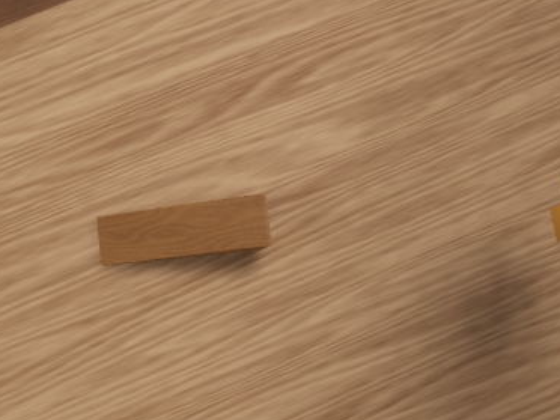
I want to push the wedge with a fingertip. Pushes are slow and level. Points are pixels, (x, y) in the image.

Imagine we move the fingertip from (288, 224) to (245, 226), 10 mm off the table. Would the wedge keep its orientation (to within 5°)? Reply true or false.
true

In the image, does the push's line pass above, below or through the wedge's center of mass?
Through it

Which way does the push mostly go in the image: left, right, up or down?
left
